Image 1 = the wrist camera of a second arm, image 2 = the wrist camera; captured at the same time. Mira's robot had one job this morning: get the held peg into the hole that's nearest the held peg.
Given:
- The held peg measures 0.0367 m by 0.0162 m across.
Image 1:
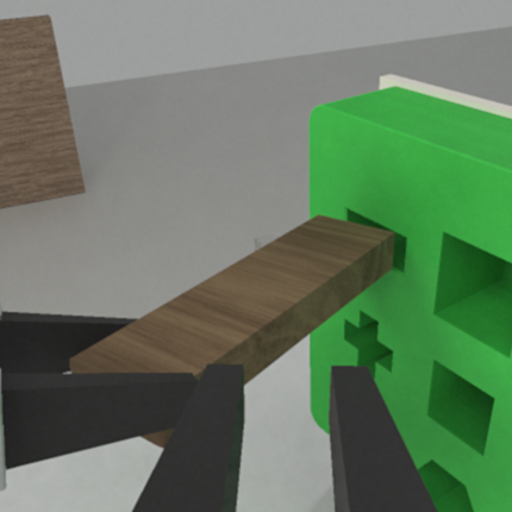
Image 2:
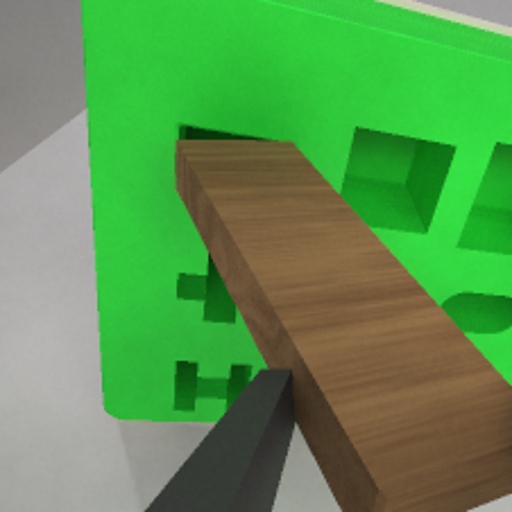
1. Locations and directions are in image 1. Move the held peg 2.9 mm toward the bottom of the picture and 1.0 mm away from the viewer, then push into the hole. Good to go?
Not yet. Swing the held peg's back end 7.9 degrees toward the top of the picture and 15.9 degrees away from the viewer, pivoting on its tip. Turn it 2.5 degrees clockwise, as seen from its back end. Then make that move, and slide it straight in.

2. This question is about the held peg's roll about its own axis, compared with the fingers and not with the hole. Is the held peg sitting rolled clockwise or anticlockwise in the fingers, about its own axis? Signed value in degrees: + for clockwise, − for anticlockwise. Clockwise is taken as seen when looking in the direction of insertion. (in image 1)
14.3
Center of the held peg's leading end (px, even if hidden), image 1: [356, 239]
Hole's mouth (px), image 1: [373, 240]
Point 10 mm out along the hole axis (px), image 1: [355, 247]
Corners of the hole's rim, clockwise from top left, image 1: [345, 209], [405, 238], [402, 273], [344, 241]
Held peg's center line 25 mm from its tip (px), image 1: [324, 261]
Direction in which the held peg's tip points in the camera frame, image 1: [0.60, -0.41, 0.69]
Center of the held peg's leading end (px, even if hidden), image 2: [234, 162]
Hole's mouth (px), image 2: [236, 159]
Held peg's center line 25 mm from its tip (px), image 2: [259, 198]
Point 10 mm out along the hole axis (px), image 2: [235, 172]
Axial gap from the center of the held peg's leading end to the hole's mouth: 9.1 mm
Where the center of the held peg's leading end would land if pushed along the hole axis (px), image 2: [234, 150]
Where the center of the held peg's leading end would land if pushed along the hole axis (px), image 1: [372, 233]
